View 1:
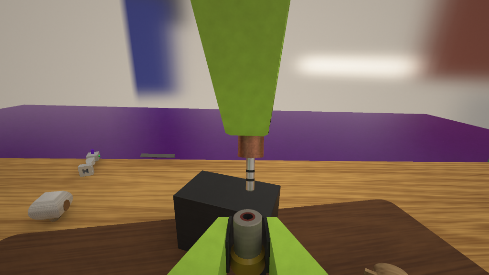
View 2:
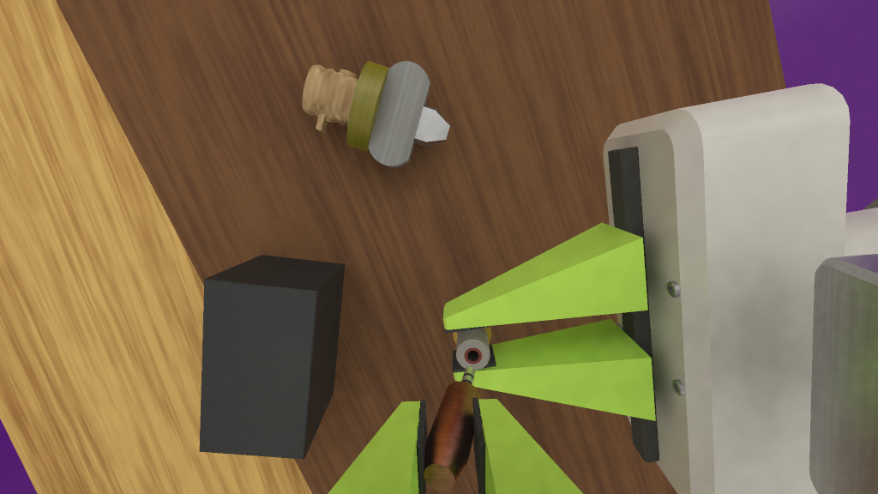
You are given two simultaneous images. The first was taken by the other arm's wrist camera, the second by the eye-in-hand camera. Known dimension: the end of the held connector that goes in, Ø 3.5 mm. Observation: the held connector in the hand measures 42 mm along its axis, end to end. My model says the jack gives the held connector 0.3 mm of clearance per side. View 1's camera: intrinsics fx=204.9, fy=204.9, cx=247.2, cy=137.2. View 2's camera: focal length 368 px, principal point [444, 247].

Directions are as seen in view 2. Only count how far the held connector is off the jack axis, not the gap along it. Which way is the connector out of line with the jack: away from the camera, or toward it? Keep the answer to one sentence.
It is out of line toward the camera.

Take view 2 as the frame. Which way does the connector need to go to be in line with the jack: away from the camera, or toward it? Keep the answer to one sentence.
It needs to go away from the camera.

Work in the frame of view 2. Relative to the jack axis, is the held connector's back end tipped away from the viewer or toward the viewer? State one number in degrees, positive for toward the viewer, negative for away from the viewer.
-0.3

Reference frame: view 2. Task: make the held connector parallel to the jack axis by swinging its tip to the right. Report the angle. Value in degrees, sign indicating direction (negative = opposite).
-10.1
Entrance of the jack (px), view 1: [247, 216]
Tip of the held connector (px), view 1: [250, 190]
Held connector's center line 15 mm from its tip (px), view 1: [250, 153]
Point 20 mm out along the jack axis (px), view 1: [247, 170]
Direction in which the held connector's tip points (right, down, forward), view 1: [-0.02, 1.00, 0.04]
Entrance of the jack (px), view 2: [473, 355]
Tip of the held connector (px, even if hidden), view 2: [470, 370]
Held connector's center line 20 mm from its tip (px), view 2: [458, 411]
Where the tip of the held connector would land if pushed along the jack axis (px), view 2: [469, 353]
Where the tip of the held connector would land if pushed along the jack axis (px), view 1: [249, 215]

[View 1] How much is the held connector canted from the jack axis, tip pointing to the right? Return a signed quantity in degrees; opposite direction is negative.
-0.9
